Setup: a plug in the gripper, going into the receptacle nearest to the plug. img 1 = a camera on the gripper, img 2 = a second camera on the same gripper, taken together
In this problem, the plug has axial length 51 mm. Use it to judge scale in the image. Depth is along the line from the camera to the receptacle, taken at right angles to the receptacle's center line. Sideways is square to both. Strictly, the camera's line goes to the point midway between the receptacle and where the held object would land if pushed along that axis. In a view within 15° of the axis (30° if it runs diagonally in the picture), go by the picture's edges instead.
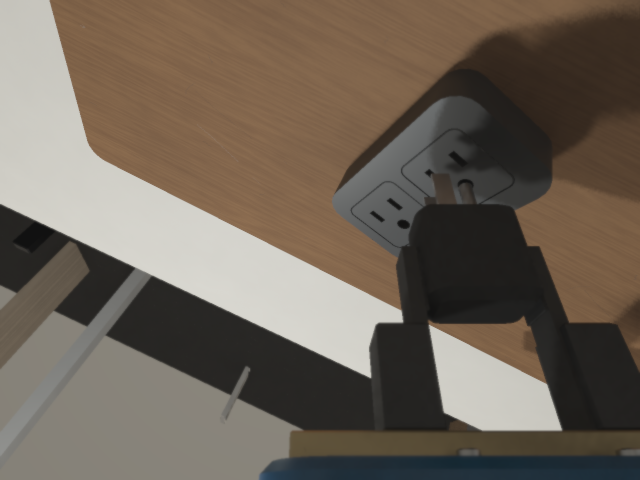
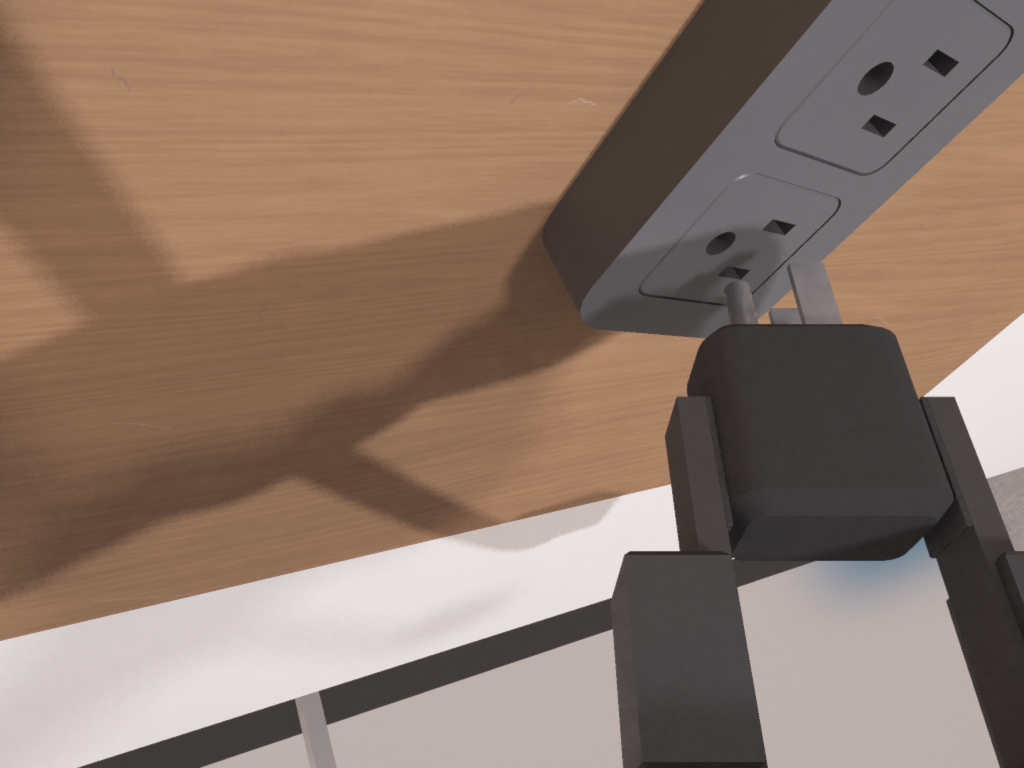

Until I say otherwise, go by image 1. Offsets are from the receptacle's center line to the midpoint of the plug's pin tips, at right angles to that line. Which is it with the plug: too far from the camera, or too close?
Too close to the camera, 2 mm.

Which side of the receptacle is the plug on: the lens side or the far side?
the lens side

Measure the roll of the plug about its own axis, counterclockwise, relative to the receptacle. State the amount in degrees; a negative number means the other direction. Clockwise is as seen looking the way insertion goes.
31

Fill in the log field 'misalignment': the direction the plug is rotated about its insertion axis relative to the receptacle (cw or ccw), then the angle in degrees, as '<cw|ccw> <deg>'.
ccw 31

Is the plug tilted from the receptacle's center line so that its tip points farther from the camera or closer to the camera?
Closer

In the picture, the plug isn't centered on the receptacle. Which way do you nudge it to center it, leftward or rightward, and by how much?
Rightward, 1 mm

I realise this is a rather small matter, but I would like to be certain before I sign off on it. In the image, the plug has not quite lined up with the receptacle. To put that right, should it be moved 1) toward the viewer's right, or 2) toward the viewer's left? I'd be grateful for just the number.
1

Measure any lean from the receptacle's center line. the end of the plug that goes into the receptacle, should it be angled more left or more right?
right

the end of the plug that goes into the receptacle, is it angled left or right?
left
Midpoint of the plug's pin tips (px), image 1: [449, 186]
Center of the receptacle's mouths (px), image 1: [454, 176]
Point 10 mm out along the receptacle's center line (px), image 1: [450, 192]
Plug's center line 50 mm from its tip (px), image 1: [480, 308]
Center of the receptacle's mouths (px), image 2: [740, 247]
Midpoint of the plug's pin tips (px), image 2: [767, 287]
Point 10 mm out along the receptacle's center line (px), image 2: [766, 286]
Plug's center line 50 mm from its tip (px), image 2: [828, 531]
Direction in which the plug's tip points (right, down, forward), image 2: [0.00, -0.82, 0.58]
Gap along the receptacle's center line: 9 mm
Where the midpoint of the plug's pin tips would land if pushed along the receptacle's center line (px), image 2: [743, 252]
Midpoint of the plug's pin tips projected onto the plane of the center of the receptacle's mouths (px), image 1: [452, 171]

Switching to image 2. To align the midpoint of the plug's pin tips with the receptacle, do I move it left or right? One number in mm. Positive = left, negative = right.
0
